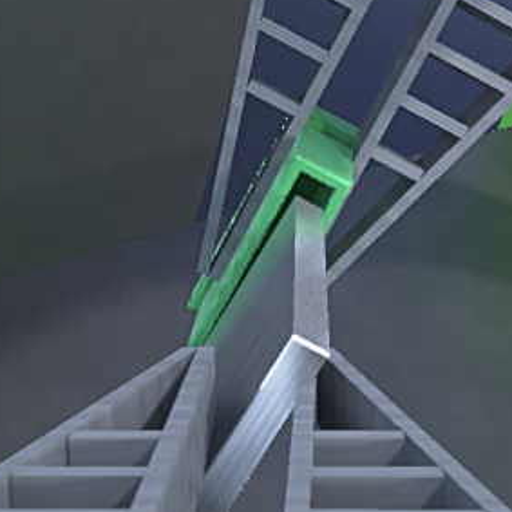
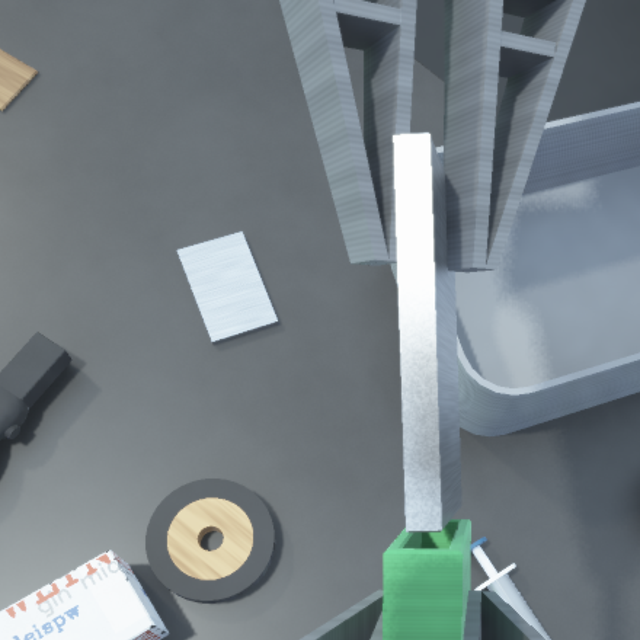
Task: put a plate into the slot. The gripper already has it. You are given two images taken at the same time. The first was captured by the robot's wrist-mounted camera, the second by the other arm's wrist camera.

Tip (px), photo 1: [255, 288]
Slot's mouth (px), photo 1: [266, 273]
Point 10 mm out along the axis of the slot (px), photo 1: [260, 301]
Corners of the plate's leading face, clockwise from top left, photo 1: [296, 194], [322, 209], [217, 379], [190, 365]
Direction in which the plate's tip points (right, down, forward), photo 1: [-0.04, -0.28, 0.96]
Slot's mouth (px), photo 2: [433, 532]
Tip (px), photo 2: [437, 518]
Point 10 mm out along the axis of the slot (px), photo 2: [434, 449]
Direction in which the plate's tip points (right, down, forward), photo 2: [0.03, 1.00, 0.02]
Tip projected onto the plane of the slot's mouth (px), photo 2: [437, 530]
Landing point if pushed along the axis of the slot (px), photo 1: [256, 284]
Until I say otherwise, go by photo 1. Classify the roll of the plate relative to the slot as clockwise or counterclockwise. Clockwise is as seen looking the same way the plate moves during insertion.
Clockwise
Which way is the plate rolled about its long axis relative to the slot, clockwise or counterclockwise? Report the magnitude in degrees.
Clockwise, 2°
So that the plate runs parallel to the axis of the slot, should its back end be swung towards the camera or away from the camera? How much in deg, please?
0°
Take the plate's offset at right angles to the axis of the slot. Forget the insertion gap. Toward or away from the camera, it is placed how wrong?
Too far away from the camera
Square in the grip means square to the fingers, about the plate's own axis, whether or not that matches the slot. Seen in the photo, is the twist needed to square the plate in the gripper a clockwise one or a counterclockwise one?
It's a counterclockwise twist.
